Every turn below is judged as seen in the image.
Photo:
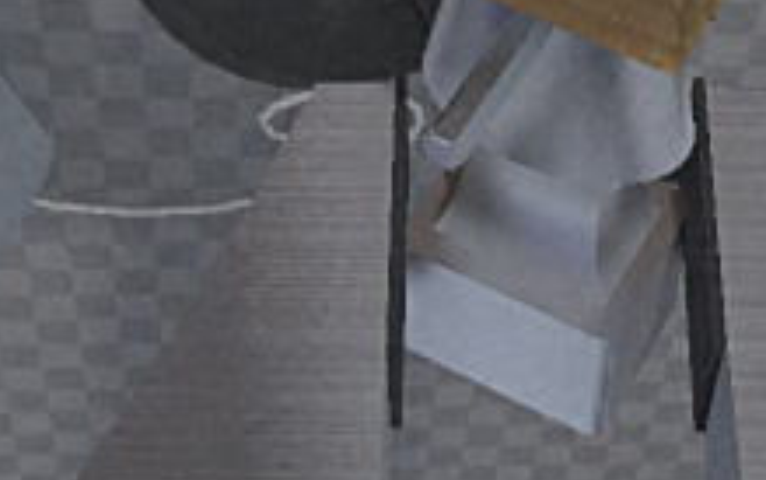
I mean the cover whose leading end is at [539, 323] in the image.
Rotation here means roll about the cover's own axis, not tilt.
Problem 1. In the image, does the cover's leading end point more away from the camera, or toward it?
away
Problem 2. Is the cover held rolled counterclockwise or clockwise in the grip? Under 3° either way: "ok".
clockwise
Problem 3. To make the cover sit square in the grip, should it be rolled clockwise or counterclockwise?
counterclockwise
